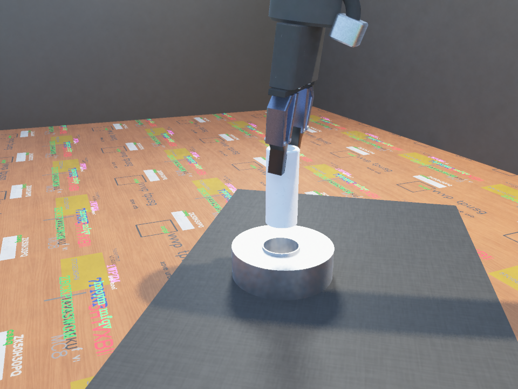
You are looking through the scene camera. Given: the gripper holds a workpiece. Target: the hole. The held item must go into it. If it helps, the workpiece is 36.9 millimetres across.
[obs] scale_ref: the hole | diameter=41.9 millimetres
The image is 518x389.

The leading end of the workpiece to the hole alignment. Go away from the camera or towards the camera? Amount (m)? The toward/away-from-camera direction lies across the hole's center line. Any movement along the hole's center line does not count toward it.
Hard to tell from this view: probably between 0.0050 m towards and 0.0070 m away. I'd look again from closer, or from another side.
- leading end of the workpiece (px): (281, 221)
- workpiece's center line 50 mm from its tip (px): (282, 181)
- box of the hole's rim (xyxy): [263, 237, 298, 253]
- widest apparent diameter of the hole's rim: 35 px
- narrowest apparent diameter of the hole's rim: 16 px
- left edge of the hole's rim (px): (263, 244)
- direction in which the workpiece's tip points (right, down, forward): [0.00, 0.94, 0.35]
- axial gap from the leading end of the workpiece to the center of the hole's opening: 0.0307 m
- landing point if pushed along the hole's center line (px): (280, 245)
